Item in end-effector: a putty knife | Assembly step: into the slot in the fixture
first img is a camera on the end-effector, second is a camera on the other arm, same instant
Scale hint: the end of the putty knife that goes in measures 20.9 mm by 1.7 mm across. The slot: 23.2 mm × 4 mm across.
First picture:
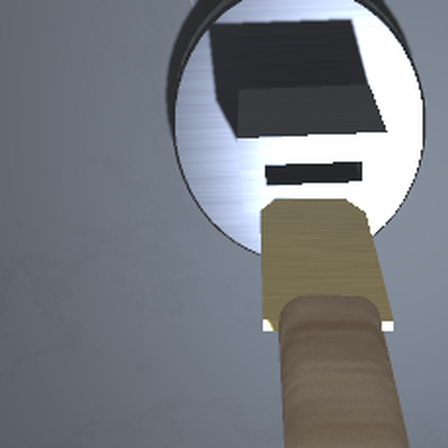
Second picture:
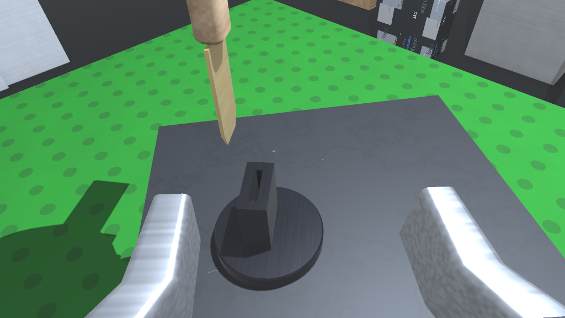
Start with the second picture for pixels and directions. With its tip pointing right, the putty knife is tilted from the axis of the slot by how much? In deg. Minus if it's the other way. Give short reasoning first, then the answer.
Tip at (231, 134)
50 mm back along its center line: (214, 39)
If it were straight, that would be at (212, 39)
The difference has a component of 1.6 px right
At about 2.56 px/mm, that's 1.6 / 2.56 = 0.6 mm
Its back end leans asin(0.6 / 50) = 1° that way, so its tip points left
Answer: -1
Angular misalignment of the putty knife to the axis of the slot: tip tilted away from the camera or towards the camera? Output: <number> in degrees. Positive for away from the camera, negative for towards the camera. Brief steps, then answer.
If it were straight, the putty knife would be seen about 50° from end-on
It's seen about 49° from end-on
Its back end leans 50 - 49 = 1° towards the camera, so its tip points away from the camera
Answer: 1
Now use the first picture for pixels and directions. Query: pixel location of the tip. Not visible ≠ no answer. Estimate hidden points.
(311, 200)
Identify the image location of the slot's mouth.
(313, 173)
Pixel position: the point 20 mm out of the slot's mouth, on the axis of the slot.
(318, 204)
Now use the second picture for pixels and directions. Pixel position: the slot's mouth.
(256, 184)
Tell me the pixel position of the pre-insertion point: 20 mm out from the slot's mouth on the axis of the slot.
(252, 160)
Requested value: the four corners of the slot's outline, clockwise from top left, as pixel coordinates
(255, 169), (262, 170), (256, 200), (249, 200)
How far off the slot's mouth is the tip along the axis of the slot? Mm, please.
40.3 mm
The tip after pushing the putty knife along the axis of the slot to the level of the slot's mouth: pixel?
(241, 187)
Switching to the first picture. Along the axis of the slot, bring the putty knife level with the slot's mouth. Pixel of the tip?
(302, 136)
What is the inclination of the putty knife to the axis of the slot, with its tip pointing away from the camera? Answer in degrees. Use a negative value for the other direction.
-1
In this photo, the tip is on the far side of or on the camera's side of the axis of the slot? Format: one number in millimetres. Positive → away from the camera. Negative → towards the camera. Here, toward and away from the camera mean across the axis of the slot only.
-8.7
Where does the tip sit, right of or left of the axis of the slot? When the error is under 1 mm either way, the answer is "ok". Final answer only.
Left
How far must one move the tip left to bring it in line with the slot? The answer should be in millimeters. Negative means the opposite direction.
-1.4
